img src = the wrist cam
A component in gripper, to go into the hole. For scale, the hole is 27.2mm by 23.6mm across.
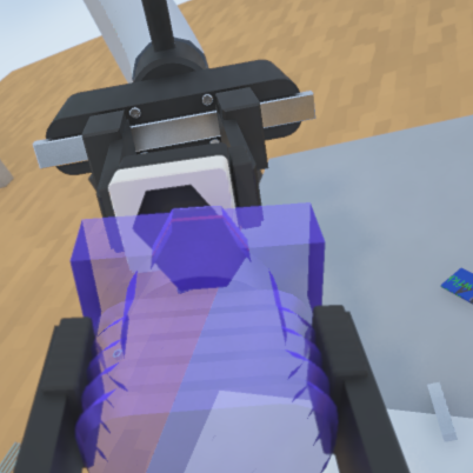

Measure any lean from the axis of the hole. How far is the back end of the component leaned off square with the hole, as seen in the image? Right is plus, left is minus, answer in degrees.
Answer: 6°
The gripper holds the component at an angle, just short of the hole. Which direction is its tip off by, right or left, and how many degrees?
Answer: Left, 6 degrees
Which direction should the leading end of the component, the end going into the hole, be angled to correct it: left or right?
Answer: right
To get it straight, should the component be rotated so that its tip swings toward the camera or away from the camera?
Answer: Away from the camera
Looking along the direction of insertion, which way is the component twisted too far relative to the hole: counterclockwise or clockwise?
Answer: clockwise
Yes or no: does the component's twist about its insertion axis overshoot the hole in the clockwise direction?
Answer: Yes
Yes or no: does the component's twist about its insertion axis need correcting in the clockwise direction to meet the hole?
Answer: No
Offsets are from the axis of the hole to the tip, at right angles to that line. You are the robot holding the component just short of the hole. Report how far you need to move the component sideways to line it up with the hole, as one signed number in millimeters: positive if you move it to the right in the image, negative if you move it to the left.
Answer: -7.5 mm
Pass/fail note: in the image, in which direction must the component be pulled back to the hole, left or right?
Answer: Left
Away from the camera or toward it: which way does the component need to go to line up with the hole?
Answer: away
